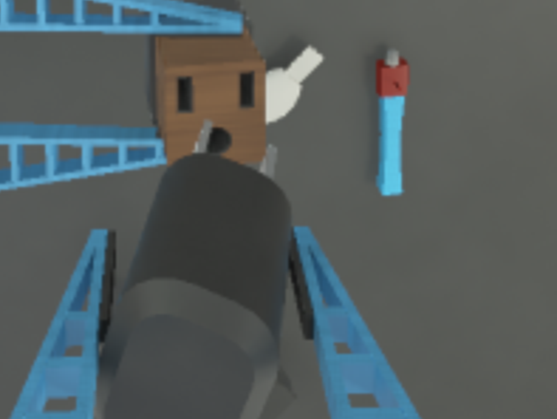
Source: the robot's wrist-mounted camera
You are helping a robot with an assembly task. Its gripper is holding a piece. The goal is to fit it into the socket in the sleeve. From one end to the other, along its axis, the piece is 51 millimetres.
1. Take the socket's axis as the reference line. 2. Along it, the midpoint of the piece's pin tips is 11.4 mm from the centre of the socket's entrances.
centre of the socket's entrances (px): [215, 115]
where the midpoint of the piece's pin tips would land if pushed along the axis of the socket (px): [217, 134]
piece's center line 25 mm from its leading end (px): [207, 259]
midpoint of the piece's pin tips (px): [228, 167]

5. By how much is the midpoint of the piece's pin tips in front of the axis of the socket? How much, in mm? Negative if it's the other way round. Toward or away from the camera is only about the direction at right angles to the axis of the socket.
-4.2

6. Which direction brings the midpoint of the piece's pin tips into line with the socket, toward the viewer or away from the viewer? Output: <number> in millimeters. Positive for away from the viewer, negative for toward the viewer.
-4.2

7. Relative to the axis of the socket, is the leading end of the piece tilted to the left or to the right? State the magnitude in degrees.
18° right

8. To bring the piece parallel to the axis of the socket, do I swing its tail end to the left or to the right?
right

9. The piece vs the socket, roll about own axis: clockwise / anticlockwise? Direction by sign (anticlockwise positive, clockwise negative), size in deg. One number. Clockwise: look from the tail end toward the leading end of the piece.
-18

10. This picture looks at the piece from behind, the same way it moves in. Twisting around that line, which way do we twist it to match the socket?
Counterclockwise.
